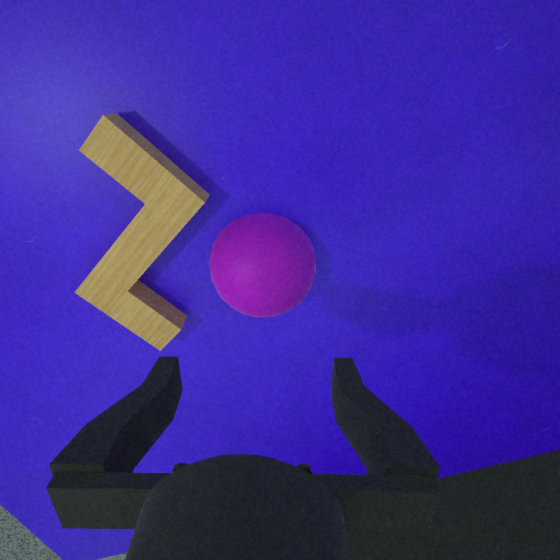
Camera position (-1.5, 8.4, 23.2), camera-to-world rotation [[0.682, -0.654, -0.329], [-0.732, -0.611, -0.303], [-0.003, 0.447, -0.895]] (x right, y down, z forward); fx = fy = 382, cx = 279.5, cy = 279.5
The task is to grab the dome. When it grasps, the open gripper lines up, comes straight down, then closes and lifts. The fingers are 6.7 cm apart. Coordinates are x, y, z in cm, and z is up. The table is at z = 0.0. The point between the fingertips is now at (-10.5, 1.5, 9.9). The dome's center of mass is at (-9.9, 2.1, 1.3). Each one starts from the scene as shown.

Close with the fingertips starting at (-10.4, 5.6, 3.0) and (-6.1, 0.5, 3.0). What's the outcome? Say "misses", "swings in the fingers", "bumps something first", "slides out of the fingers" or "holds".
slides out of the fingers

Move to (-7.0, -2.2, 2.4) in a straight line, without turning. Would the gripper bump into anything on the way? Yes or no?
Yes

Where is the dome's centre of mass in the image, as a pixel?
(262, 273)
